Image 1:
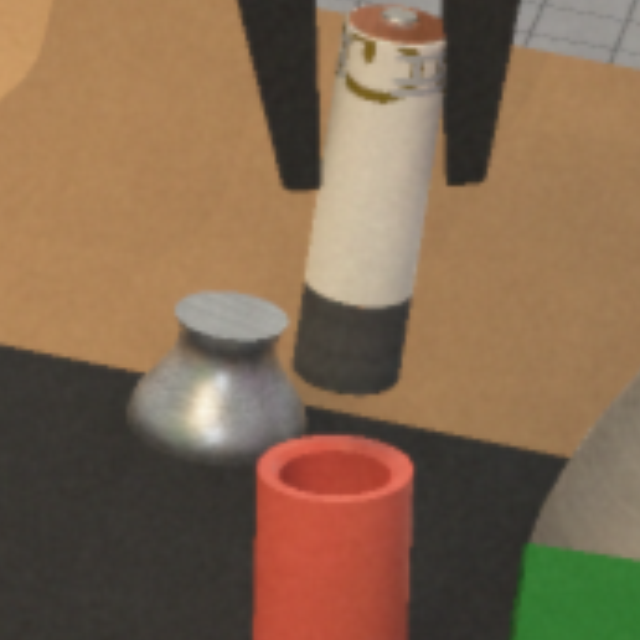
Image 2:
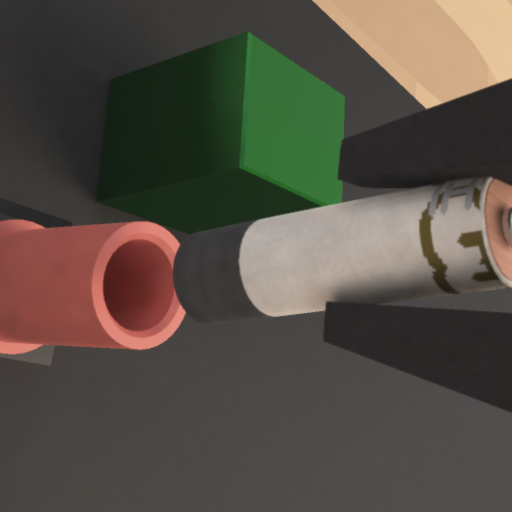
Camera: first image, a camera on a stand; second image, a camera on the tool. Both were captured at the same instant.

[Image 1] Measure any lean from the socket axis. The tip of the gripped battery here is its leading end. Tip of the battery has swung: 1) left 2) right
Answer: 1
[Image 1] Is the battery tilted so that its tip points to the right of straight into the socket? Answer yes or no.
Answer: no
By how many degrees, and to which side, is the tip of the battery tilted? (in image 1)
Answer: 6° to the left
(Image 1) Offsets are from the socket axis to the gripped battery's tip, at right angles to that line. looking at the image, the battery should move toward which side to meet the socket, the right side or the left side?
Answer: the left side
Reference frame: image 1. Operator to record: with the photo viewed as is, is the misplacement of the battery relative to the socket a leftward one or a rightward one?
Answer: Rightward
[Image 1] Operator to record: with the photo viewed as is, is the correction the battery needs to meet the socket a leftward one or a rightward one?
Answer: Leftward
